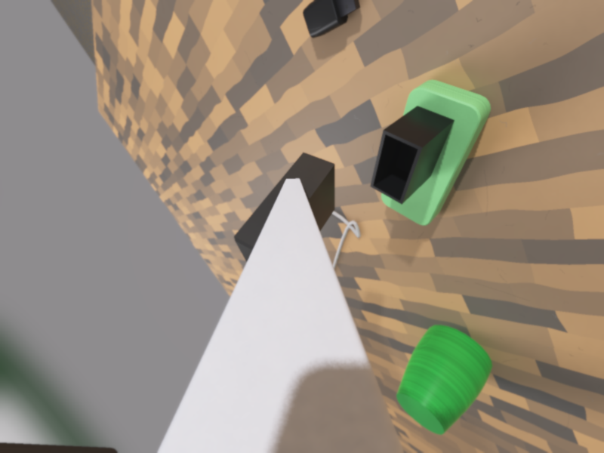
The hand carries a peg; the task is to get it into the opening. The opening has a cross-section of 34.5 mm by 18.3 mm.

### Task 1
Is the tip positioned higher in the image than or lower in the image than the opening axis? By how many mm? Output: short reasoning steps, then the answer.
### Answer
Tip at (321, 181), opening at (393, 169)
Gap along the axis ≈ 42.5 mm
Pushed straight in, it lands at (374, 142)
Its miss has a component of 32.6 px toward the top of the picture
Scale that way ≈ 1.88 px/mm
Offset = 32.6 / 1.88 = 17.3 mm
Answer: higher, 17.3 mm
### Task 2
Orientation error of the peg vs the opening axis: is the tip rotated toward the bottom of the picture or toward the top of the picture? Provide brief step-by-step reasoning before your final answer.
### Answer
Tip at (321, 181)
10 mm back along its center line: (310, 196)
If it were straight, that would be at (306, 192)
The difference has a component of 5.6 px toward the bottom of the picture
At about 2.23 px/mm, that's 5.6 / 2.23 = 2.5 mm
Its rear end leans asin(2.5 / 10) = 14° that way, so its tip points toward the top of the picture
Answer: up
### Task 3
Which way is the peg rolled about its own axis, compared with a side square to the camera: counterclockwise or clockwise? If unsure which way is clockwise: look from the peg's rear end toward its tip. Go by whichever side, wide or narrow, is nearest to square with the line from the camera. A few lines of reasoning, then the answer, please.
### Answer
Across its tip, its midline runs from (308, 176) to (334, 186)
Square to the camera, that would run from (309, 172) to (332, 190)
So it's rolled about 25° counterclockwise
Answer: counterclockwise
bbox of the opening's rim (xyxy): [373, 134, 418, 200]
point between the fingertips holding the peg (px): (294, 216)
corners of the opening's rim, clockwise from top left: (385, 134), (418, 149), (400, 200), (373, 185)
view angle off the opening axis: 42°
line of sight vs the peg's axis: 56°
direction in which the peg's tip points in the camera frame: [0.52, -0.74, 0.43]
